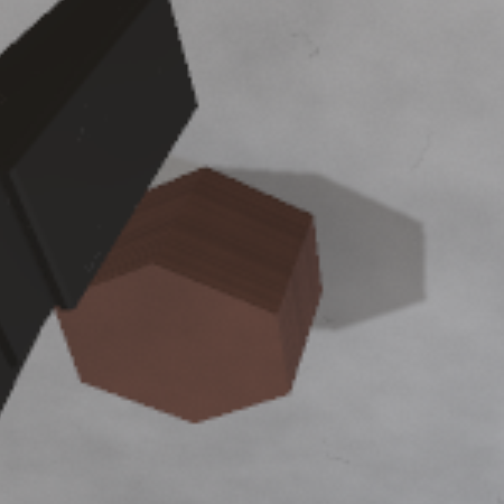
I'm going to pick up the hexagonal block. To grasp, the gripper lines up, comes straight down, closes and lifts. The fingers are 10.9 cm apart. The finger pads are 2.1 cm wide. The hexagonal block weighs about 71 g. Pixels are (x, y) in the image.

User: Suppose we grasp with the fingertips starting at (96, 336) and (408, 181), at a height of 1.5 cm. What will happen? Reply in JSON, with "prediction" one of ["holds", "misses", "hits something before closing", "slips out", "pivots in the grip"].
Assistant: {"prediction": "holds"}
